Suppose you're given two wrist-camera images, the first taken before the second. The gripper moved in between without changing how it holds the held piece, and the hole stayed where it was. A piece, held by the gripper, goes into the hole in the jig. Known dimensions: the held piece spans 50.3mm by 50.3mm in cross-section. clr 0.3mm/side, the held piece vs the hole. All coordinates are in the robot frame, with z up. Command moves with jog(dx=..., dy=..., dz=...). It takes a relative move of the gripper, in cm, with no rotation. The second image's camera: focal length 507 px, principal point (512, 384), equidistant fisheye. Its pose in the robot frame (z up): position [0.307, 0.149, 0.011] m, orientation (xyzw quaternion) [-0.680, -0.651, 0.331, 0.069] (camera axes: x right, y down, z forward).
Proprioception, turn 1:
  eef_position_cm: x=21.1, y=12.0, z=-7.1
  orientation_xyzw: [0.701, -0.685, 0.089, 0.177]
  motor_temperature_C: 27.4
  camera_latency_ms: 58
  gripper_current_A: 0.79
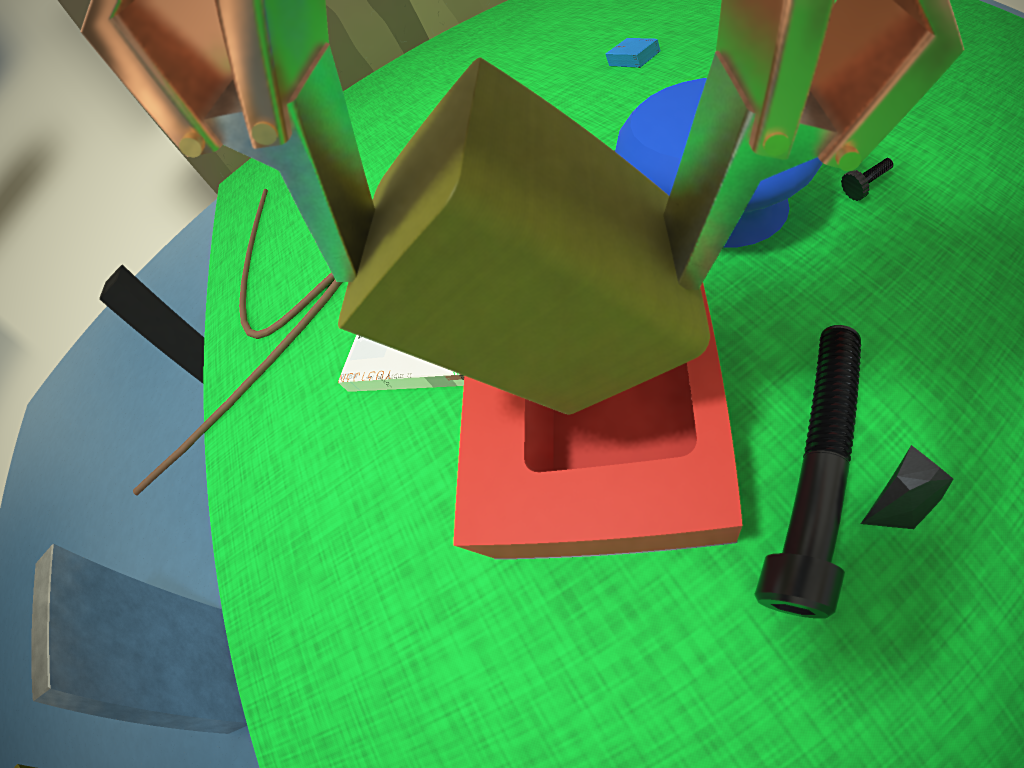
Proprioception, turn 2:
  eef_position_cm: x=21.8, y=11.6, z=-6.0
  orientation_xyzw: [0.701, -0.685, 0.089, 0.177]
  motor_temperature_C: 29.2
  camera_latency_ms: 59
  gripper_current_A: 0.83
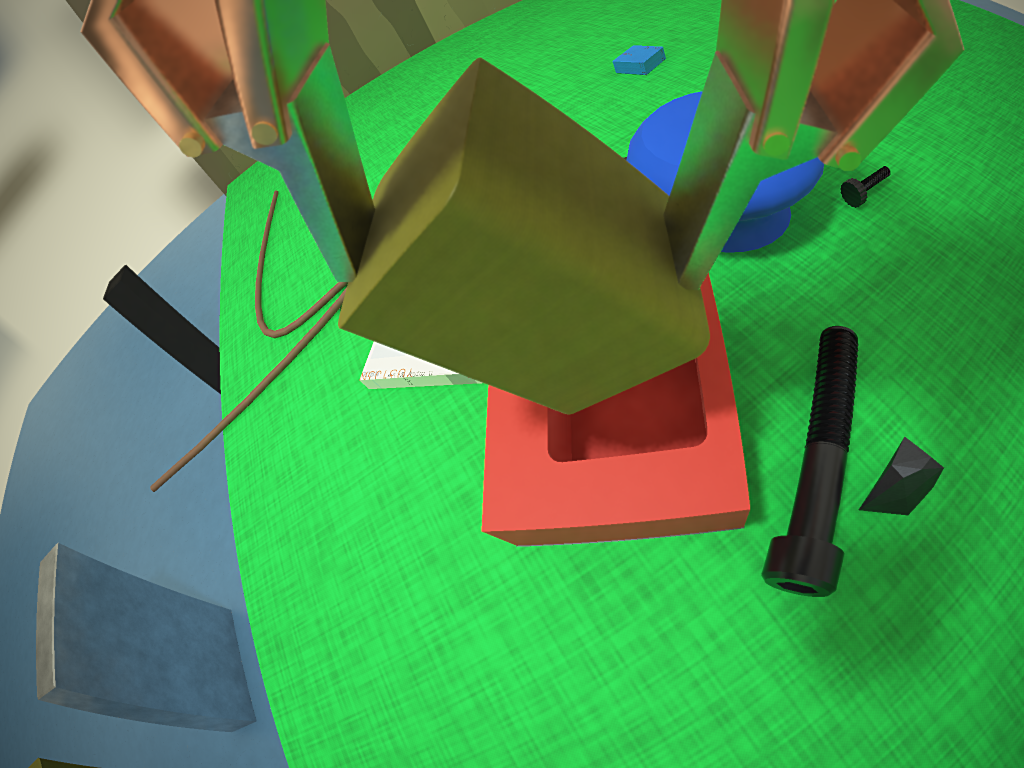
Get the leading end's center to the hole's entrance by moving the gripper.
jog(dx=0.2, dy=-0.7, dz=-3.3)

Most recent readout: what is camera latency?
59 ms

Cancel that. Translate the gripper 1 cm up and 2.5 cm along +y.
jog(dx=0.0, dy=2.5, dz=1.0)

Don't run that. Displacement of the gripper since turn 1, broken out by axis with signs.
x=0.7, y=-0.4, z=1.1
